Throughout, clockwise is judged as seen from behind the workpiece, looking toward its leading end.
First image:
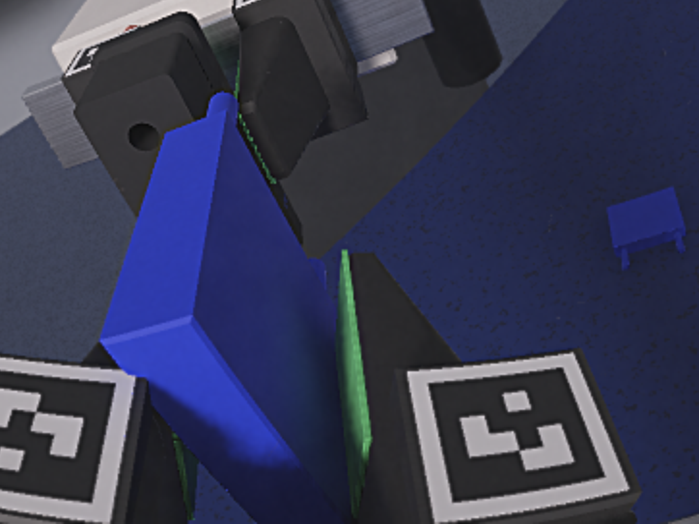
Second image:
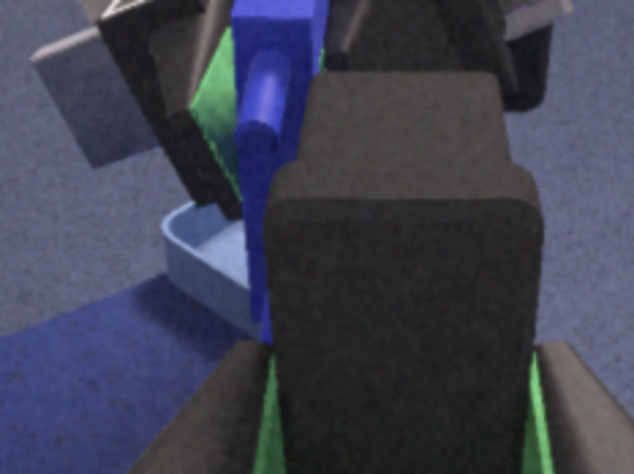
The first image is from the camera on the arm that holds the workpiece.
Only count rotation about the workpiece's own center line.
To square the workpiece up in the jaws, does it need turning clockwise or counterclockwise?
clockwise
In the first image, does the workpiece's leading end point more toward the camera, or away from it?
away
